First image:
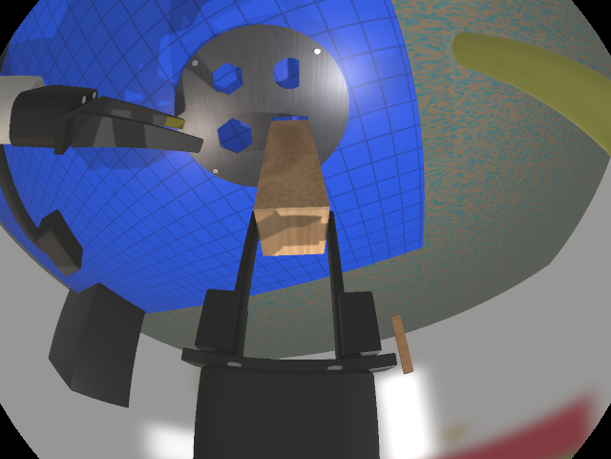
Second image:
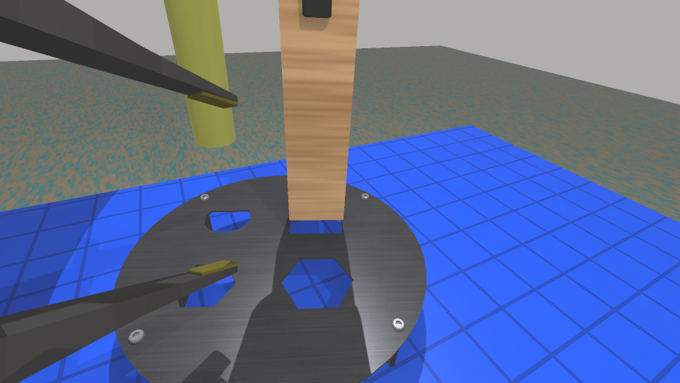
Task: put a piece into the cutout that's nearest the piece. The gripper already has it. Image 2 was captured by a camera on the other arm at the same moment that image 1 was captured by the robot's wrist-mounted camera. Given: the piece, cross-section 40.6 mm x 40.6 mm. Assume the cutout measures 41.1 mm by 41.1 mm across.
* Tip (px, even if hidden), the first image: (290, 136)
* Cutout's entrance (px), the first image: (290, 132)
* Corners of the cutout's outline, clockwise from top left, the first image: (272, 117), (308, 116), (307, 147), (274, 148)
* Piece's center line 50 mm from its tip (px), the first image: (290, 156)
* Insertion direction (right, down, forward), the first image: [-0.07, -0.72, 0.69]
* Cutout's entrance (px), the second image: (315, 216)
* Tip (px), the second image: (316, 205)
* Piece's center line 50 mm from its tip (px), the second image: (316, 149)
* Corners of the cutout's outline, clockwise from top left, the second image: (292, 202), (338, 202), (342, 232), (289, 233)
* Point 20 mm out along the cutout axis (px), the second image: (316, 197)
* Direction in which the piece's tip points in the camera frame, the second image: [-0.05, 0.83, 0.56]
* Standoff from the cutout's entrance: 12 mm
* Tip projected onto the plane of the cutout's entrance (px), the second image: (316, 216)
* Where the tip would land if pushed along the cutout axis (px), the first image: (290, 132)
